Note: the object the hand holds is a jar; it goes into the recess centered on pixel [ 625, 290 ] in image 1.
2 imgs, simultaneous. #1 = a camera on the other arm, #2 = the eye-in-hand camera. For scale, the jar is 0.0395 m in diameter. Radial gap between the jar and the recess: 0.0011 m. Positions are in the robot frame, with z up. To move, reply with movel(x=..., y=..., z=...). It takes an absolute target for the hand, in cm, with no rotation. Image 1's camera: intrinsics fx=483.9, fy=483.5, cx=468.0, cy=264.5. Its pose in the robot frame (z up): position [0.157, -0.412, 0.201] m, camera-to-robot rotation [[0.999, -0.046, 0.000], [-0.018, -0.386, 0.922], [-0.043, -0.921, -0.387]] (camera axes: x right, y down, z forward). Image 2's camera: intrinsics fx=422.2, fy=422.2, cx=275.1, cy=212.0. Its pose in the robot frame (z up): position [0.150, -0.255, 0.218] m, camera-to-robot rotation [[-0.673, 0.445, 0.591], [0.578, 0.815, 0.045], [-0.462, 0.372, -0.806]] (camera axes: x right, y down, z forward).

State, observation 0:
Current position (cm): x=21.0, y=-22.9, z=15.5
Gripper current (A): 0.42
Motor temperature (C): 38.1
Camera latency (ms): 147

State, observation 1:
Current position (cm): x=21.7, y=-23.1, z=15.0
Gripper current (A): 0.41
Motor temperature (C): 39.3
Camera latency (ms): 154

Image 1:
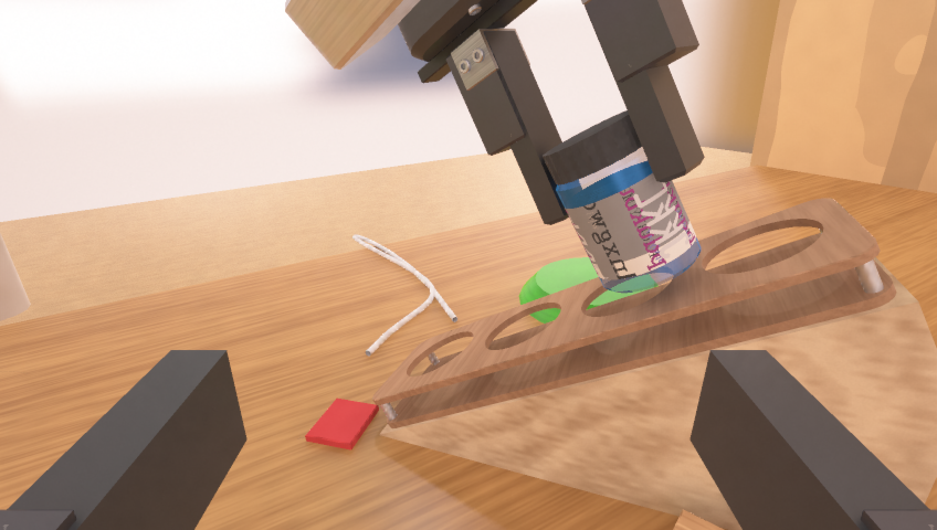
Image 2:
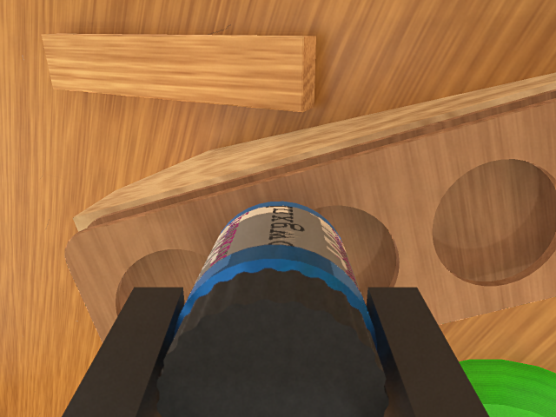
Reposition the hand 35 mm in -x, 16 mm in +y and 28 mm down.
movel(x=18.2, y=-21.5, z=12.2)
